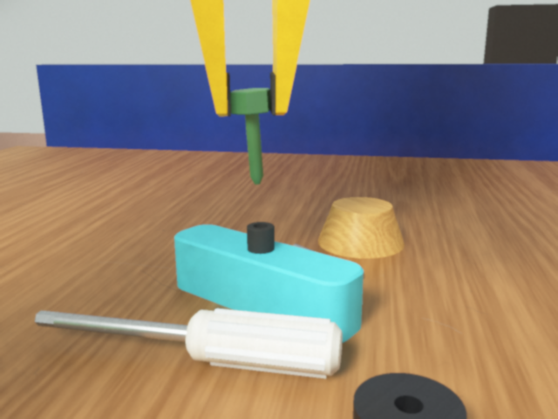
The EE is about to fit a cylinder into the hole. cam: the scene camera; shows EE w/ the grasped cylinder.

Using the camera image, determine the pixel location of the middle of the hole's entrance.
(260, 225)
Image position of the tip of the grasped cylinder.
(257, 183)
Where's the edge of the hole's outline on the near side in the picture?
(260, 228)
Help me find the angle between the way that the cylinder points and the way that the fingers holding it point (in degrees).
5
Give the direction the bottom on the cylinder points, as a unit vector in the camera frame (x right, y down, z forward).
[0.07, 0.95, 0.30]
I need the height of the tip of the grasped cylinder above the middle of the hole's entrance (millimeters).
22.5
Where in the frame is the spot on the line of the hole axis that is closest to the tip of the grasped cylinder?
(259, 183)
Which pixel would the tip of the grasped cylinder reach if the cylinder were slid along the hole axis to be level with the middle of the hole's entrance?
(258, 226)
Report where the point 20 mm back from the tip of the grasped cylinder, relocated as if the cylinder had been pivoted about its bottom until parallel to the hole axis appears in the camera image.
(256, 144)
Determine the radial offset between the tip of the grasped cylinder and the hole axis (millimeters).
1.6
